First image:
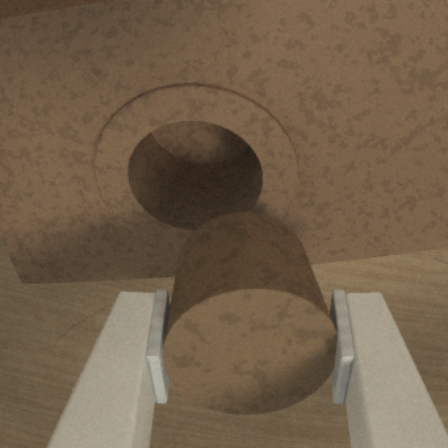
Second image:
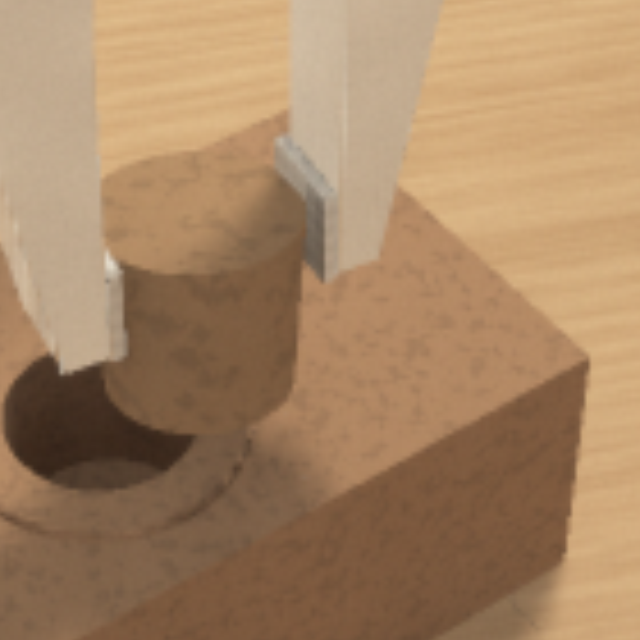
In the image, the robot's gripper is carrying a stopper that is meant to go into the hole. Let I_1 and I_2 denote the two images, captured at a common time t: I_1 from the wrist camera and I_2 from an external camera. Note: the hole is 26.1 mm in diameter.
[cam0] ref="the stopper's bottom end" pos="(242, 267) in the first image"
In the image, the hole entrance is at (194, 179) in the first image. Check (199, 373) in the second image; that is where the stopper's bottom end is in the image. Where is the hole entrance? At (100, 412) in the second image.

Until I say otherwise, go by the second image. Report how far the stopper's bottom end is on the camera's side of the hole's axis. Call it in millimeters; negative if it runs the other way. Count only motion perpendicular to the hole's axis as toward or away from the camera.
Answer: 6

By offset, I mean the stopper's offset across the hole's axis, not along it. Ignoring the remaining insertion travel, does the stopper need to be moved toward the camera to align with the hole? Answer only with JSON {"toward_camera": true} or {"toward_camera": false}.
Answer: {"toward_camera": false}

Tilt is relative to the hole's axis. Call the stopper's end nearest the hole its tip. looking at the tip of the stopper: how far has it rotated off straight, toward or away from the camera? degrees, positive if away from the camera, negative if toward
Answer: -9.9°

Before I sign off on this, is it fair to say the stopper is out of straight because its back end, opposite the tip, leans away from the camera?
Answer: Yes
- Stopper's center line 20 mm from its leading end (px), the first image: (249, 339)
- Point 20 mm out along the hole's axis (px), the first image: (185, 250)
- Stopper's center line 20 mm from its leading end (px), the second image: (195, 239)
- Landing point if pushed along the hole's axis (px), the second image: (200, 444)
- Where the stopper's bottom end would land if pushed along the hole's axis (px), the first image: (243, 222)
